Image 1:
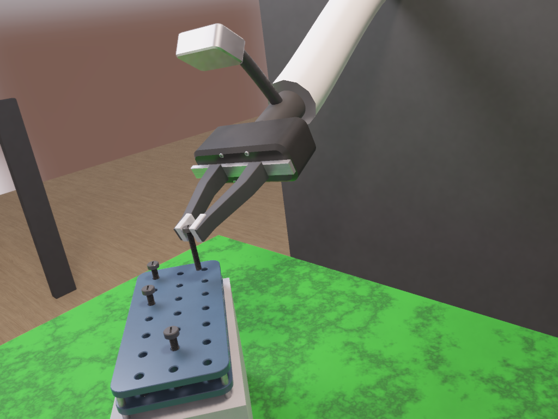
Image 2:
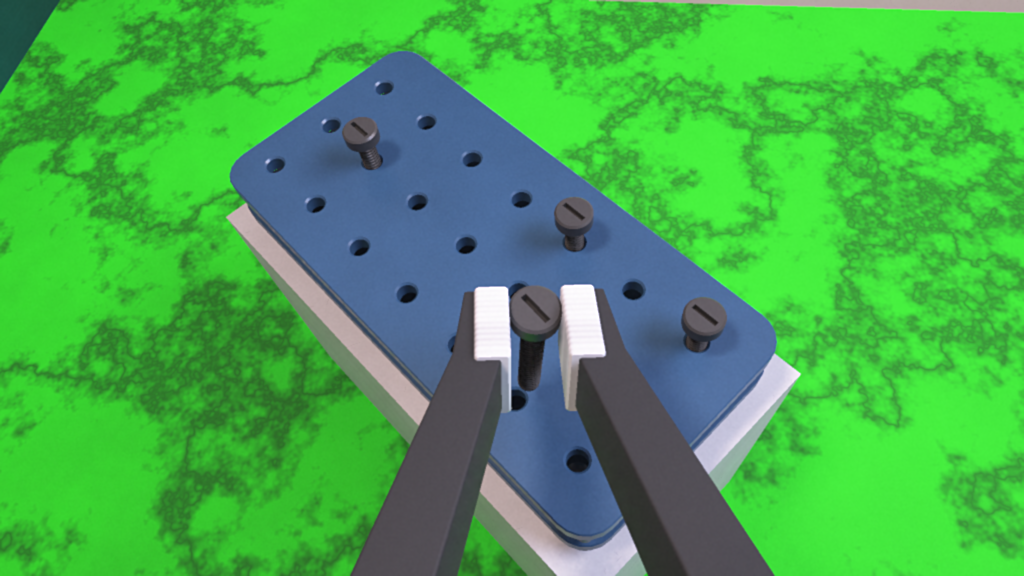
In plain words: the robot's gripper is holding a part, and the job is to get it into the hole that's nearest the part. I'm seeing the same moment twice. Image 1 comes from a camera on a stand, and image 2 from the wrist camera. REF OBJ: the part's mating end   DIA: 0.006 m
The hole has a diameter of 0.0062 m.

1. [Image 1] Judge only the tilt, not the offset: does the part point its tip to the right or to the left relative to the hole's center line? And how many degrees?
Right, 2°

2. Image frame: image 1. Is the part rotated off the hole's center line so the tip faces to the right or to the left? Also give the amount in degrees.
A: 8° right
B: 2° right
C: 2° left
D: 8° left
B

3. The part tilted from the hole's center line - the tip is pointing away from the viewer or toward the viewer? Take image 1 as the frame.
Toward

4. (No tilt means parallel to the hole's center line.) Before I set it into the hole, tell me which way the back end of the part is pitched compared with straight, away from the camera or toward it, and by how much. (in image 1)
Away from the camera by 5°

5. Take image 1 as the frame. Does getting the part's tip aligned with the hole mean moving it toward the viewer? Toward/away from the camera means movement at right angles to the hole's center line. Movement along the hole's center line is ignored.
Yes
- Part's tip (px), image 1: [199, 269]
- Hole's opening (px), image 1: [205, 280]
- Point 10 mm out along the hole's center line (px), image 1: [203, 271]
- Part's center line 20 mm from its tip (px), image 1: [194, 250]
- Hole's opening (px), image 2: [514, 399]
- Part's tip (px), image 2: [528, 381]
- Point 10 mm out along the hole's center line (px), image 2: [511, 385]
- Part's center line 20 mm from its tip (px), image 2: [531, 351]
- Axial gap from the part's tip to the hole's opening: 11.3 mm
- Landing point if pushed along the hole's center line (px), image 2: [531, 396]
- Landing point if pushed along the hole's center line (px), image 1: [201, 279]
